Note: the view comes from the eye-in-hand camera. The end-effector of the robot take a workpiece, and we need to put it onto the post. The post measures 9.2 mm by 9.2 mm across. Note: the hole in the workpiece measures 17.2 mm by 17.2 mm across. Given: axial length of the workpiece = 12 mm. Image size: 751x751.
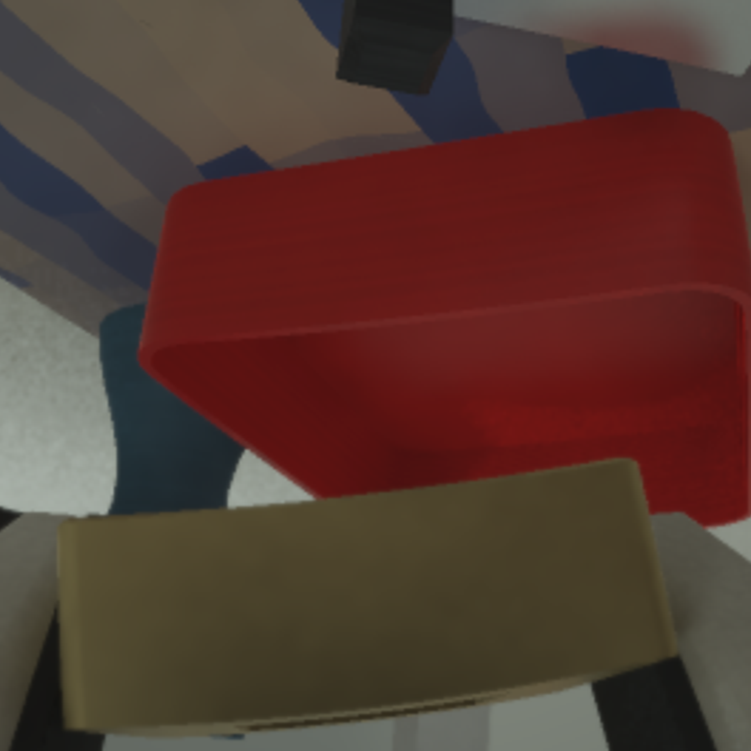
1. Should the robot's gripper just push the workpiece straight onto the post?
No. Tilt the workpiece's rear end 11° left, pivoting on its leading end. Twist it 10° clockwise, as seen from its rear end. Then push it straight on.
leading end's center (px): [346, 552]
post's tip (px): [392, 68]
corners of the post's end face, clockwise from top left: [366, 41], [433, 53], [416, 95], [352, 83]
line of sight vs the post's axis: 50°
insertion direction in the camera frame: [0.08, -0.80, 0.59]
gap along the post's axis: 44.1 mm
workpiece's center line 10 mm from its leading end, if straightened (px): [335, 689]
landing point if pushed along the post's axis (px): [381, 71]
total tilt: 11°
